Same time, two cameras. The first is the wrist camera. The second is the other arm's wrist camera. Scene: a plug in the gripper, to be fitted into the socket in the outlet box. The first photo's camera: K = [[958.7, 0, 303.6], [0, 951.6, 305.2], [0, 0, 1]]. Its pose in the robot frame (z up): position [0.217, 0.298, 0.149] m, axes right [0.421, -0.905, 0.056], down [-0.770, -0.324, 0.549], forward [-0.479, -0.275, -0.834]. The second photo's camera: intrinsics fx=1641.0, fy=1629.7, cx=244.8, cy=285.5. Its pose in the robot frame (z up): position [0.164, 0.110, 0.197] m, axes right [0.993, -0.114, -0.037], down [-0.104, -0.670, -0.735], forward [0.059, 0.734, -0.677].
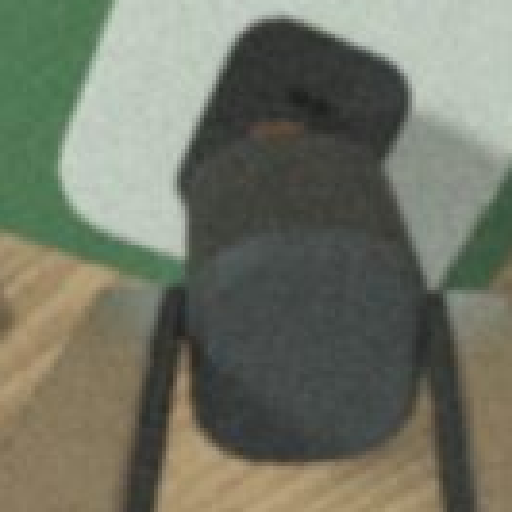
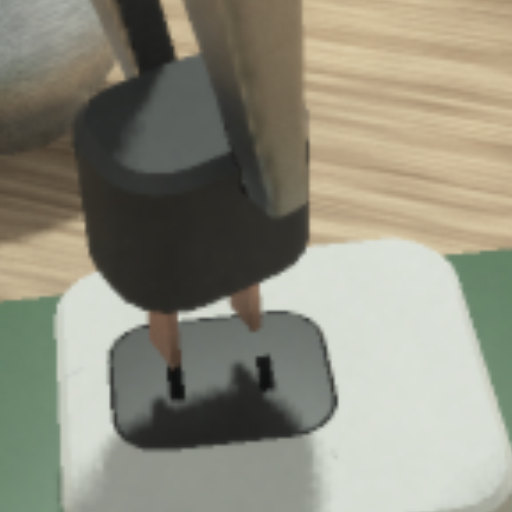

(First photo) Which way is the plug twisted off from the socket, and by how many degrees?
Counterclockwise, 24°
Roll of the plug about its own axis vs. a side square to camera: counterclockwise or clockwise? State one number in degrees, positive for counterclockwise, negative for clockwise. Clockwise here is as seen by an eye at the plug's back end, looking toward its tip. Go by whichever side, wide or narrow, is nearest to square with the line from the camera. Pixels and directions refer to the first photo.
-8
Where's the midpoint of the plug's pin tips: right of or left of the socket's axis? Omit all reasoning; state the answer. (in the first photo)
Left
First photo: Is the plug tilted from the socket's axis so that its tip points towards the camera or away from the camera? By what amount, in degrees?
1° towards
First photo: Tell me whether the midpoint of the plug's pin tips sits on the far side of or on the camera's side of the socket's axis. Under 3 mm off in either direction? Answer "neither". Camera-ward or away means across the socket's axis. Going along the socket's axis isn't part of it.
neither
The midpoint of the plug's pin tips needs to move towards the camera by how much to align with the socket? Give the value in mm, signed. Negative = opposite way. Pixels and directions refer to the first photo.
+1
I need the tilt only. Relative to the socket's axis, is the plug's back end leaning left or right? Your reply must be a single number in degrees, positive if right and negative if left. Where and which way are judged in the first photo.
+2
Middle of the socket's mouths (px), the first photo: [291, 145]
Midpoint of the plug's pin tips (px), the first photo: [277, 173]
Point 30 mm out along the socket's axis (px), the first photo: [304, 259]
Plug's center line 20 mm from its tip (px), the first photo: [291, 255]
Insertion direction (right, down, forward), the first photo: [-0.06, -0.55, 0.83]
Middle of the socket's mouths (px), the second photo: [220, 377]
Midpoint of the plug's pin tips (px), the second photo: [206, 336]
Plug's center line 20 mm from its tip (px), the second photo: [198, 231]
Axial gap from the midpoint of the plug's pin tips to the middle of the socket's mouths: 7 mm
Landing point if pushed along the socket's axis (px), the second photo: [208, 371]
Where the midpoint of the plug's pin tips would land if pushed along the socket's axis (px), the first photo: [276, 150]
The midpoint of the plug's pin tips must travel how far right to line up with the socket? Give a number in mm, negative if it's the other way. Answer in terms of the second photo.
+2
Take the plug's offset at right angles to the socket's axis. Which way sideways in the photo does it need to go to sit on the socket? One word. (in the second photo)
right
